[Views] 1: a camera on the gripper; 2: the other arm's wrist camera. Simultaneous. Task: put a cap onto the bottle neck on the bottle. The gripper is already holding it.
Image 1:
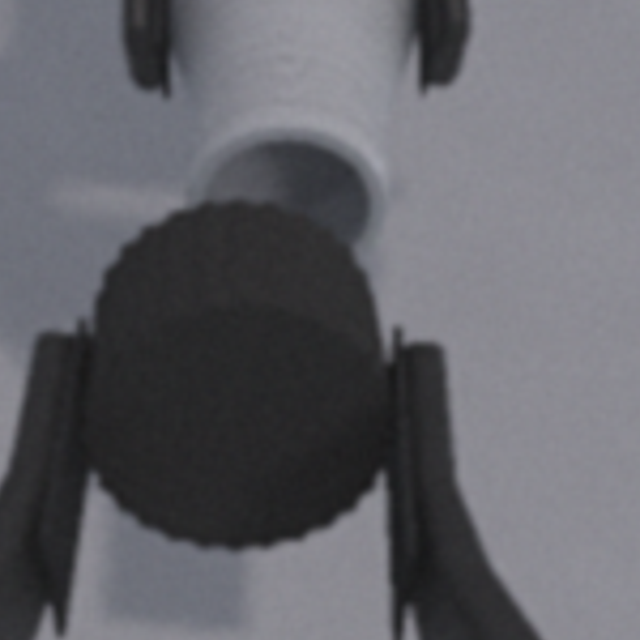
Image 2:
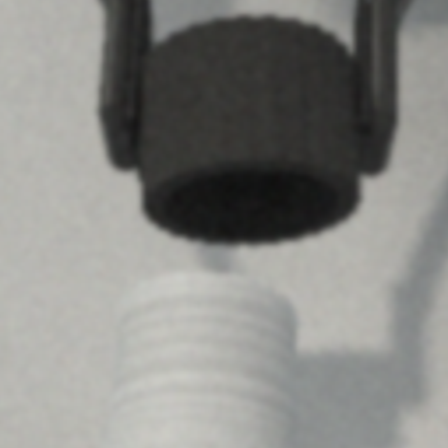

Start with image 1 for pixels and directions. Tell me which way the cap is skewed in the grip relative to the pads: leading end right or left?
left
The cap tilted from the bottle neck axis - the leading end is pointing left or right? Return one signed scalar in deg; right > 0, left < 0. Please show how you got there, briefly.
Leading end at (235, 323)
10 mm back along its center line: (237, 381)
If it were straight, that would be at (230, 394)
The difference has a component of 6.4 px right
At about 10.23 px/mm, that's 6.4 / 10.23 = 0.6 mm
Its rear end leans asin(0.6 / 10) = 3° that way, so its leading end points left
=> -3
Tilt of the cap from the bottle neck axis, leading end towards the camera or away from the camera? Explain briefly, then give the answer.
If it were straight, the cap would be seen about 44° from end-on
It's seen about 34° from end-on
Its rear end leans 44 - 34 = 10° towards the camera, so its leading end points away from the camera
=> away
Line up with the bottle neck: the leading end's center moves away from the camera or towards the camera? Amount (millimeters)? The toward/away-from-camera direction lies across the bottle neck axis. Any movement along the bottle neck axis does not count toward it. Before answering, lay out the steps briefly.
Image 1: leading end at (235, 323), bottle neck at (287, 208)
Image 2: leading end at (251, 207), bottle neck at (207, 314)
Let g be the gap along the axis, d the offset away from image 1's camera, and s the offset to the right in image 1
s ≈ -5.1 mm
In image 1 it looks 11.9 mm out along the axis: 0.63 g + 0.78 d + 0.02 s = 11.9
In image 2 it looks 14.3 mm out along the axis: 0.89 g - 0.45 d - 0.04 s = 14.3
Solving: g = 16.8 mm, d = 1.8 mm
=> towards, 1.8 mm
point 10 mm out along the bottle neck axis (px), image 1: (285, 268)
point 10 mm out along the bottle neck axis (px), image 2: (210, 244)
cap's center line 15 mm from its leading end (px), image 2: (247, 100)
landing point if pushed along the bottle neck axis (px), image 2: (247, 321)
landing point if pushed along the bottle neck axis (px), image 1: (241, 219)
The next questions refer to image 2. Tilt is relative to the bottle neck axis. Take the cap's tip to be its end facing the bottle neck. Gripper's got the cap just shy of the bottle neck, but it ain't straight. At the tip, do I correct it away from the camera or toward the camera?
Toward
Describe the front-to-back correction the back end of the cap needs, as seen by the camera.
Leaning away from the camera
